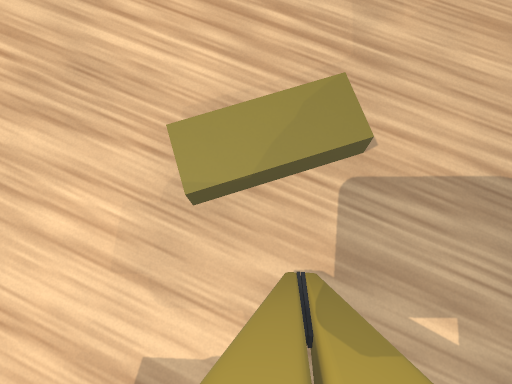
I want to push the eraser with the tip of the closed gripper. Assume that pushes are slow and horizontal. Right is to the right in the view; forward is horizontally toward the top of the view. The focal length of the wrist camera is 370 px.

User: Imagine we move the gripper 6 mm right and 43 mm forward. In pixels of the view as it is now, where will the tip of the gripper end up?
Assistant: [315, 139]

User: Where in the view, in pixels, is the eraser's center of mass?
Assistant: [268, 139]

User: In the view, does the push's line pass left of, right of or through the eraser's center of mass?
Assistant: Right of it

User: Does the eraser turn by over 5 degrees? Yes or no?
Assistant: Yes

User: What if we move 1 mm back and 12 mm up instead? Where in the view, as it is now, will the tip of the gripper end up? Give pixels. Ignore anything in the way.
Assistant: [304, 279]

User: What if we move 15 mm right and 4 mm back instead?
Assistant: [353, 292]
